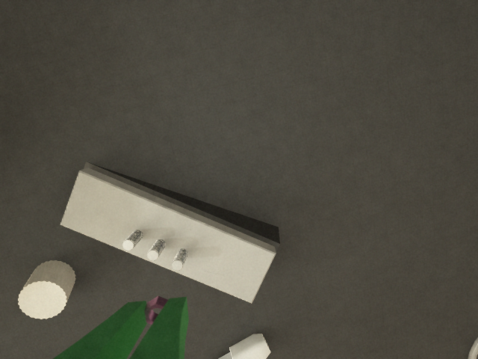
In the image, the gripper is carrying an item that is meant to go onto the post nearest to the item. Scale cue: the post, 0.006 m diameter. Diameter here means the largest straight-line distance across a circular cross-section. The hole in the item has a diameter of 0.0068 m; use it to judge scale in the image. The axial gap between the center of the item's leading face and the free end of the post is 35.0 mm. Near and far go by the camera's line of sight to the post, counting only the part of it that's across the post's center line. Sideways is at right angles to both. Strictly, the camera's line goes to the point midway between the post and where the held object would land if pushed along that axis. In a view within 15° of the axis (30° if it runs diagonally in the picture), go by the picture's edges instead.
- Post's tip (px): (177, 265)
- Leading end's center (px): (160, 307)
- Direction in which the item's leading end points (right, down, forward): [-0.03, -0.28, 0.96]
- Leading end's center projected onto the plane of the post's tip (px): (177, 269)
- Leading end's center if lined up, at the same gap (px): (159, 302)
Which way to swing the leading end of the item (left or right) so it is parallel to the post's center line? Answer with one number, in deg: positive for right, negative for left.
5
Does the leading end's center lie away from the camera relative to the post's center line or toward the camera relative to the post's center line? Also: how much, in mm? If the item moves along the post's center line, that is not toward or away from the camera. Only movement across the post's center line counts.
Away, 1.7 mm
